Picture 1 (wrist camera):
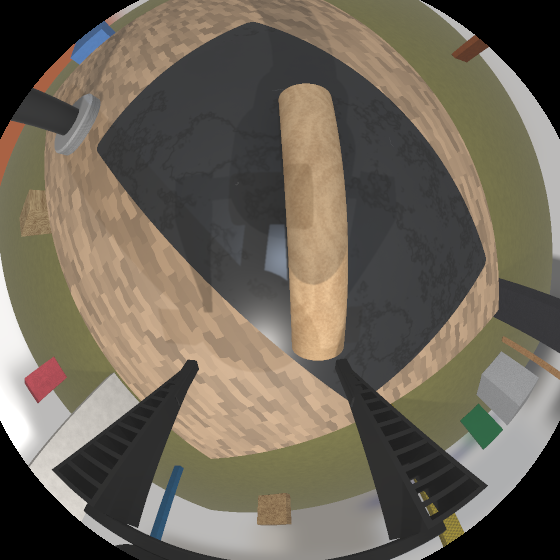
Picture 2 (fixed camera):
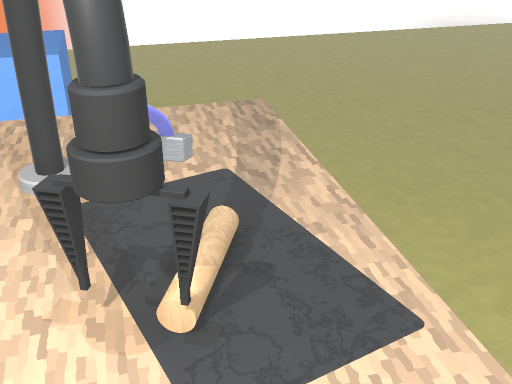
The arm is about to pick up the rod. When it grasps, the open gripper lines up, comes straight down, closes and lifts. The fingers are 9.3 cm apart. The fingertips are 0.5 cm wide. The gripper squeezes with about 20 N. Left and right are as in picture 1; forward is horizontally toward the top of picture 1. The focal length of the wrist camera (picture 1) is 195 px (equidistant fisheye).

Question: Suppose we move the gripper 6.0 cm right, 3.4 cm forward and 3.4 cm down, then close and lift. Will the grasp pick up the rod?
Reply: Yes.

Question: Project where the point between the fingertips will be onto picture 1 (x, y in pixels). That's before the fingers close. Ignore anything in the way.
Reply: (344, 301)

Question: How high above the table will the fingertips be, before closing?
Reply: 0.7 cm
